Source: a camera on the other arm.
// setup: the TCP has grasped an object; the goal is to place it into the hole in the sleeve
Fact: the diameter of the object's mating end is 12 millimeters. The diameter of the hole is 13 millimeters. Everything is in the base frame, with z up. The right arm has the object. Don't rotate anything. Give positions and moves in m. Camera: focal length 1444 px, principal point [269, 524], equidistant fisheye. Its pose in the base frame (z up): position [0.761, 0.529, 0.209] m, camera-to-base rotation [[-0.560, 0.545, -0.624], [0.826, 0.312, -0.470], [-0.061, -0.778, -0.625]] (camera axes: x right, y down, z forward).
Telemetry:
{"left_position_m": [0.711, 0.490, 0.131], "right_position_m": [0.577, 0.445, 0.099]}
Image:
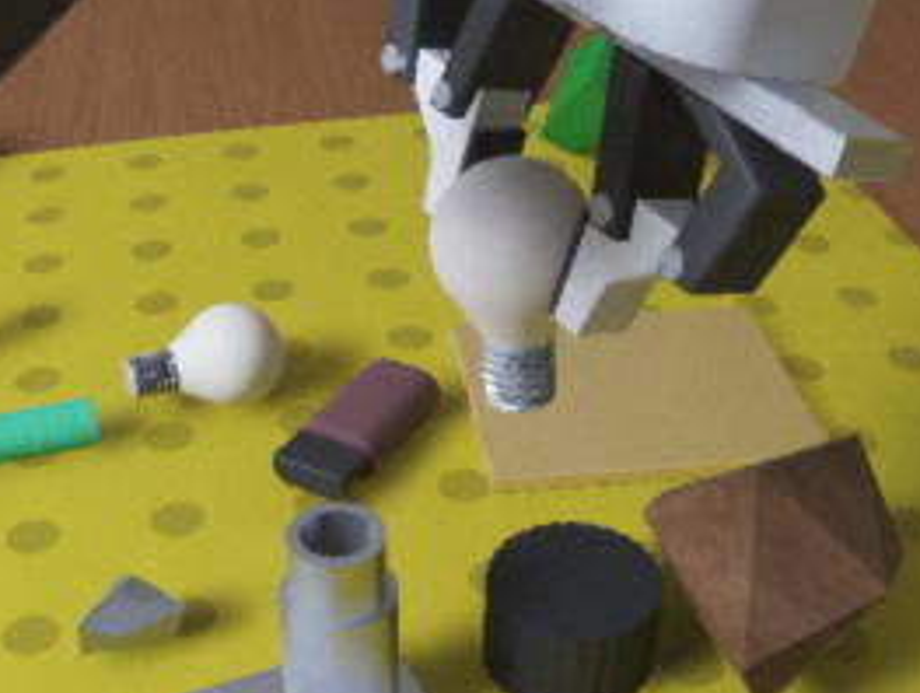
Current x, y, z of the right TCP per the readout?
[0.577, 0.445, 0.099]
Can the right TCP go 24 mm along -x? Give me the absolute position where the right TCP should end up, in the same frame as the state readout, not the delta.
[0.553, 0.445, 0.099]
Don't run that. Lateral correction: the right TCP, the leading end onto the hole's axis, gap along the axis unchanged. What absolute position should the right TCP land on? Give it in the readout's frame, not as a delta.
[0.594, 0.418, 0.099]
